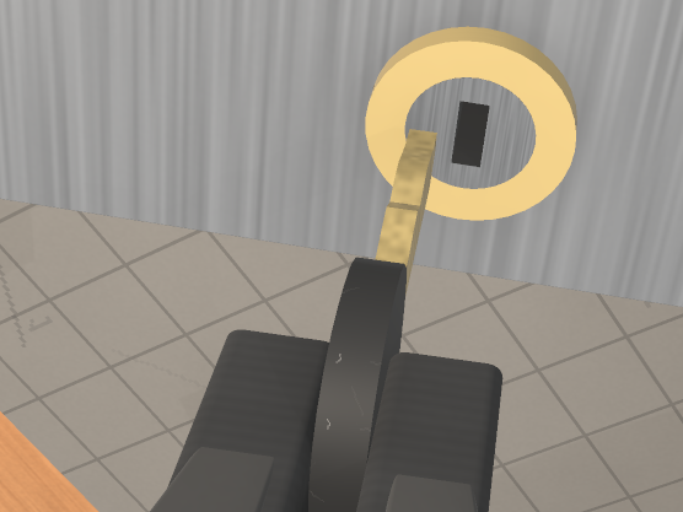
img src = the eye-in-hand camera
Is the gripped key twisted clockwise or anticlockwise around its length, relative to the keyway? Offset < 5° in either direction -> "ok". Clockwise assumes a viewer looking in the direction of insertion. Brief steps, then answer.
Across its tip, its midline runs from [408, 138] to [436, 141]
Matched to the keyway, that would run from [408, 137] to [436, 142]
So it's rolled about 1° anticlockwise
Answer: ok
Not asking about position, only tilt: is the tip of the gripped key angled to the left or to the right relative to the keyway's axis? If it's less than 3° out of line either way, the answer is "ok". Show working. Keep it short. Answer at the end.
Tip at [422, 140]
30 mm back along its center line: [372, 346]
If it were straight, that would be at [372, 346]
The difference has a component of 0.0 px to the left
At about 12.75 px/mm, that's 0.0 / 12.75 = 0.0 mm
Its back end leans asin(0.0 / 30) = 0° that way
Answer: ok
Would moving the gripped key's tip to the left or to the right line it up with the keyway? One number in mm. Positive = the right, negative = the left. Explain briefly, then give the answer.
Tip at [422, 140], keyway at [470, 134]
Gap along the axis ≈ 1.8 mm
Pushed straight in, it lands at [424, 130]
Its miss has a component of 45.2 px to the left
Scale that way ≈ 9.94 px/mm
Offset = 45.2 / 9.94 = 4.5 mm
Answer: 4.5
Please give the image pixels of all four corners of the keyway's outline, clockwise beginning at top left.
[459, 100], [489, 105], [480, 167], [451, 162]
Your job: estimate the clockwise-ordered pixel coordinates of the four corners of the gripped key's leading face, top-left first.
[409, 129], [437, 132], [435, 150], [408, 147]
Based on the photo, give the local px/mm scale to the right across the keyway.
9.9
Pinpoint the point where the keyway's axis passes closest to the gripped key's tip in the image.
[468, 144]
